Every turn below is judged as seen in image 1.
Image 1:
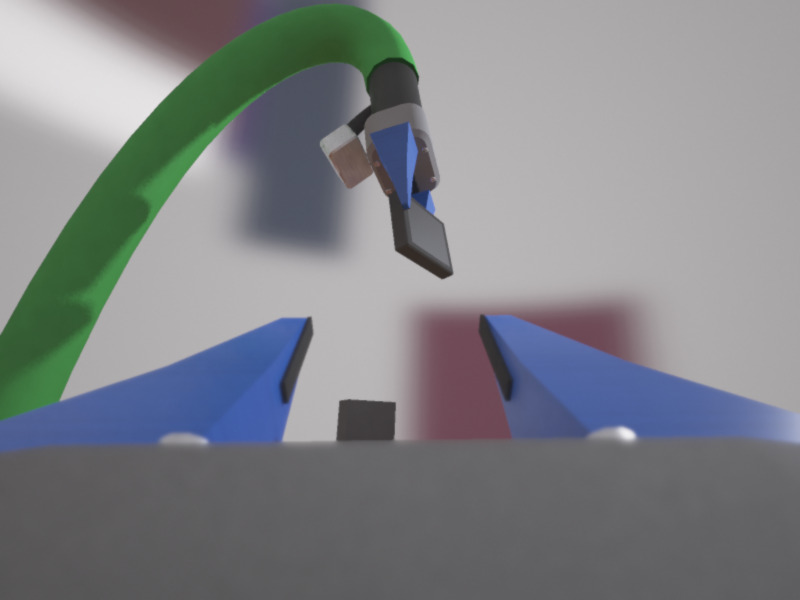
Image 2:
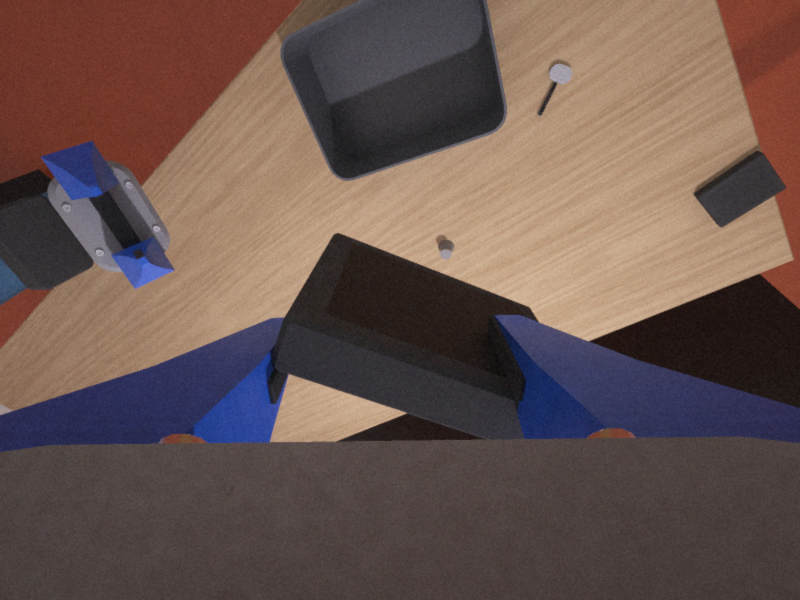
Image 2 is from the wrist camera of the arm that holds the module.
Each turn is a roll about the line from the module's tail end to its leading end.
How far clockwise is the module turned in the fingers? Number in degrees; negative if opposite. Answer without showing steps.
-22.3
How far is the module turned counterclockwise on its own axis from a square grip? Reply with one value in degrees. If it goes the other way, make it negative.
22.3
